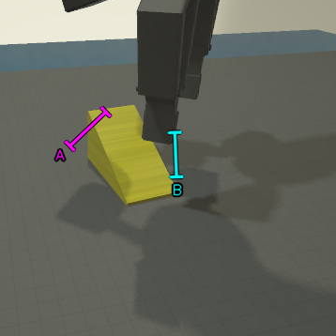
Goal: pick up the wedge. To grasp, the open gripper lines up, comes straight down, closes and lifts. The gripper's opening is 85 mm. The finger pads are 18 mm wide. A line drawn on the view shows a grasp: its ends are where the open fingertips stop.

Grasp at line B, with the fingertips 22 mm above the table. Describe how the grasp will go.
The fingers miss it, and close on air.
